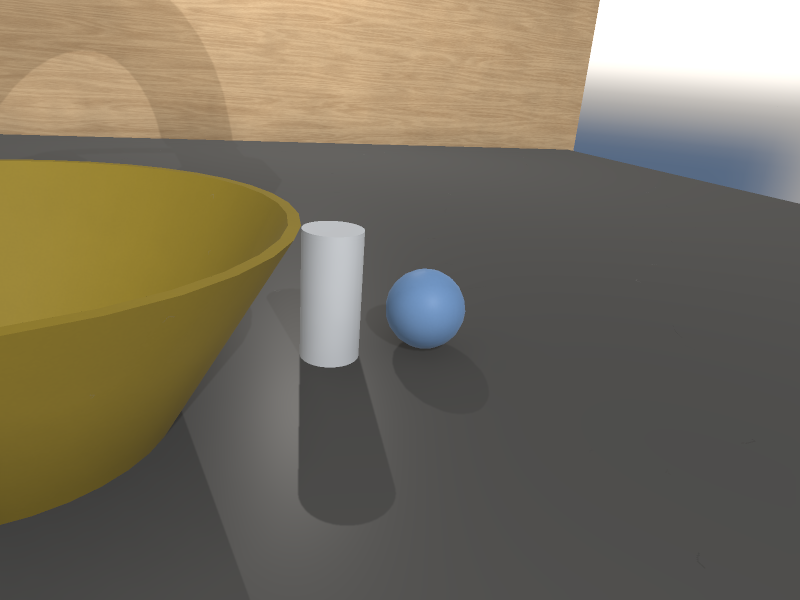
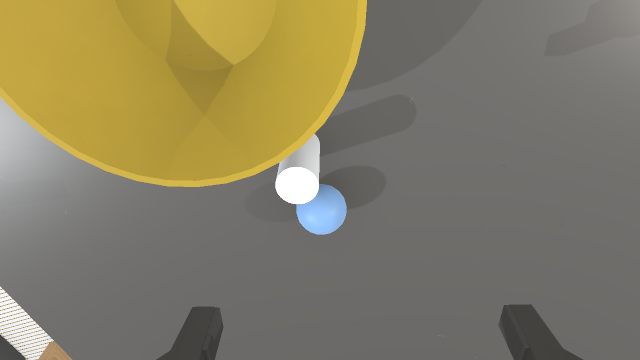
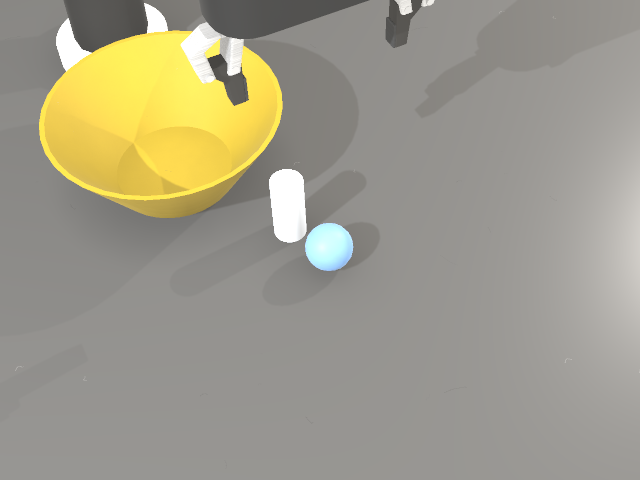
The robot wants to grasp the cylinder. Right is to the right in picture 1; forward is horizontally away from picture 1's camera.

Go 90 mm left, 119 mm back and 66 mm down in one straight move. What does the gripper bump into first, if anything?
Nothing
